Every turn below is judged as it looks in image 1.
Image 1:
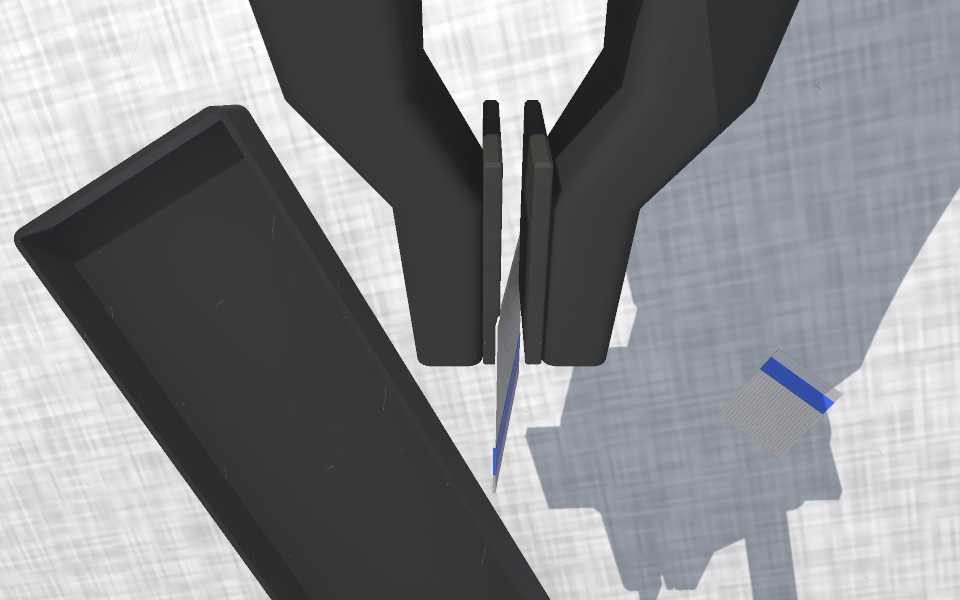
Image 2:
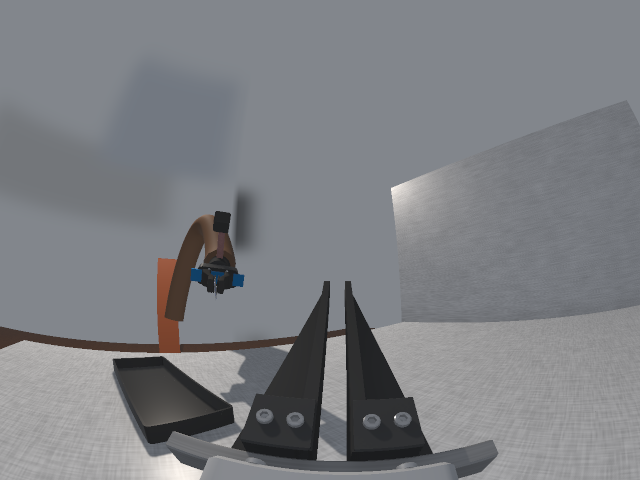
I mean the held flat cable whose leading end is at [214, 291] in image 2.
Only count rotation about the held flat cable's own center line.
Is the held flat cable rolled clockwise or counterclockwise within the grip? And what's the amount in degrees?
Clockwise, 10°

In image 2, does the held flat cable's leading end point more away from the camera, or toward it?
Toward
